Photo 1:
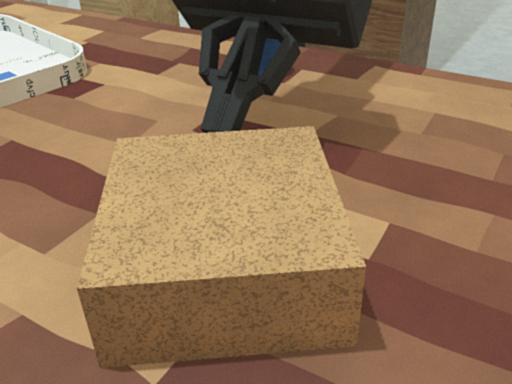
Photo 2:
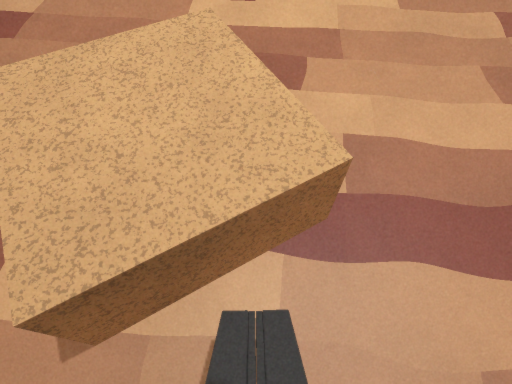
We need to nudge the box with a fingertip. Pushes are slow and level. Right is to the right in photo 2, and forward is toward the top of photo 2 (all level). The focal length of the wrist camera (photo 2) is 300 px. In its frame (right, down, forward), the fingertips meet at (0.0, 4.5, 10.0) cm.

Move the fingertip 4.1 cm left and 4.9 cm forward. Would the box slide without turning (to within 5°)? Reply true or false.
false
